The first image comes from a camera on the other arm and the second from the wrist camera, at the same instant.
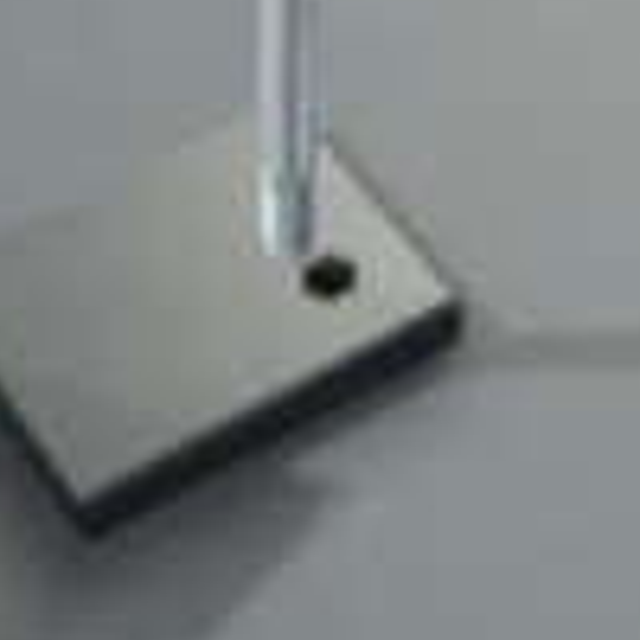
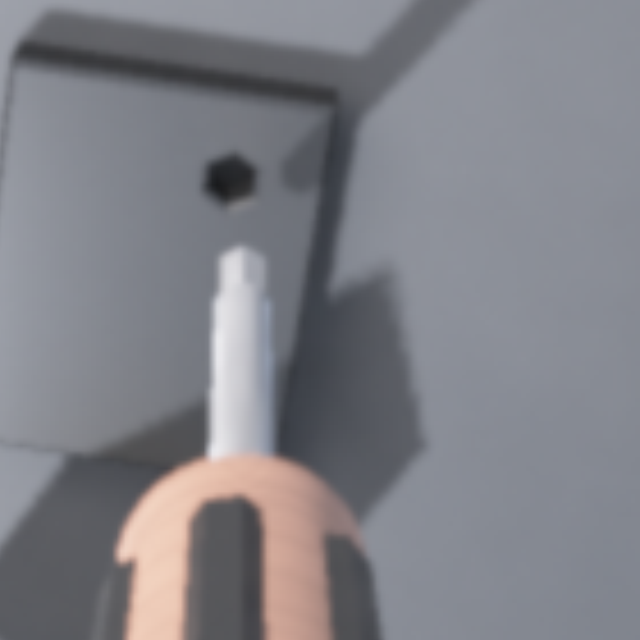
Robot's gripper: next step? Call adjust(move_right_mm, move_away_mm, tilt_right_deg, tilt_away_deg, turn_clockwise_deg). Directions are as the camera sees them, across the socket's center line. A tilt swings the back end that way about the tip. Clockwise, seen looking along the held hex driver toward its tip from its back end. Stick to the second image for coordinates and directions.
adjust(-1.6, -4.1, -1, 6, 8)
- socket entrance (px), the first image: x=329, y=277
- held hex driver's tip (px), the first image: x=290, y=245
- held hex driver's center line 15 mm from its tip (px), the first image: x=290, y=118
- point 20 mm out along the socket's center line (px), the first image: x=309, y=122
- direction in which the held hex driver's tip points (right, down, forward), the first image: [-0.09, 0.68, 0.73]
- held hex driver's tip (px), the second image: x=243, y=268
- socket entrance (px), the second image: x=231, y=182
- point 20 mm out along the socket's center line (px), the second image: x=223, y=274
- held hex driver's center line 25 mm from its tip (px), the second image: x=242, y=376
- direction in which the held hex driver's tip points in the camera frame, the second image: [0.00, -0.15, 0.99]
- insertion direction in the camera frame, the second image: [0.03, -0.24, 0.97]
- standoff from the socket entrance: 9.1 mm
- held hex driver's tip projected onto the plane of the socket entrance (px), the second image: x=245, y=227
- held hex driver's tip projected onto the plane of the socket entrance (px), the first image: x=300, y=312
